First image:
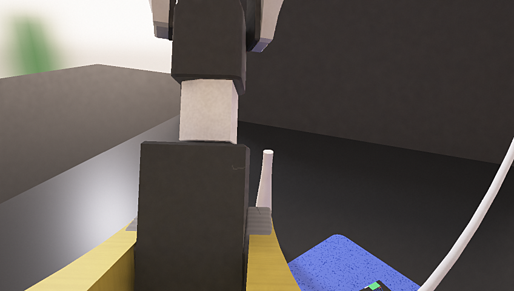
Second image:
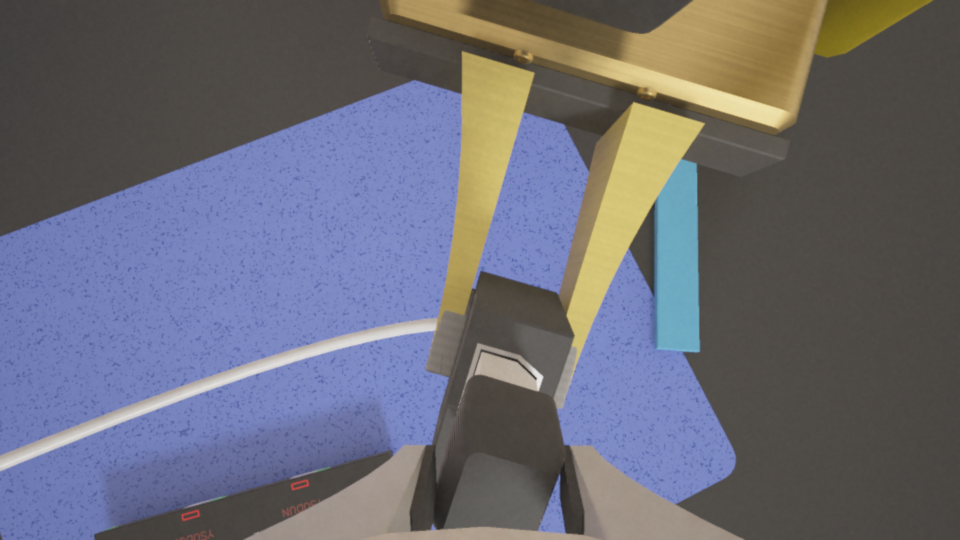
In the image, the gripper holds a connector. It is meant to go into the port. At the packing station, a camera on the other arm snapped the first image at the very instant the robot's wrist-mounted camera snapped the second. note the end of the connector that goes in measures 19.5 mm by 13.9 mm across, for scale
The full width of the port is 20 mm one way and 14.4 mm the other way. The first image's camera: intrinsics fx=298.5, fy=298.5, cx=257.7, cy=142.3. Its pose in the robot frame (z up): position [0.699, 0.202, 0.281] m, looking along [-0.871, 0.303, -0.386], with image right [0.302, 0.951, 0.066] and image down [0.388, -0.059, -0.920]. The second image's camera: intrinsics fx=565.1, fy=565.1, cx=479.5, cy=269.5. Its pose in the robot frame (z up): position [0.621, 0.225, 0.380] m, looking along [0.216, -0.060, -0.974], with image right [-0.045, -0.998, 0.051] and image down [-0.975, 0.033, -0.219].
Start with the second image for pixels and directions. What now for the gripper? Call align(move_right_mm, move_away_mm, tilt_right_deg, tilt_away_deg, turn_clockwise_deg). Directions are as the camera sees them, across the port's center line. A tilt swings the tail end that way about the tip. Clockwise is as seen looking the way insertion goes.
align(0.1, -0.1, 0, -1, -1)
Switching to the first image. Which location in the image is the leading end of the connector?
(209, 142)
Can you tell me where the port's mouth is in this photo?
(209, 144)
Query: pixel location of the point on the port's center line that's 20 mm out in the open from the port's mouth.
(211, 76)
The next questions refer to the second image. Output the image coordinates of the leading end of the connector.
(498, 398)
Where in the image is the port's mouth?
(498, 396)
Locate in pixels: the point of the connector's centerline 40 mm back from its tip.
(496, 507)
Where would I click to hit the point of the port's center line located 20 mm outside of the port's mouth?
(498, 439)
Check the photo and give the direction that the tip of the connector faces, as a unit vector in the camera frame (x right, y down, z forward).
[0.04, -0.22, 0.97]
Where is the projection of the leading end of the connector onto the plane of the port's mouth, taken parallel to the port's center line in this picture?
(498, 396)
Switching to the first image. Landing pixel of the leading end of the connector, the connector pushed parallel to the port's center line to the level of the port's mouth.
(209, 144)
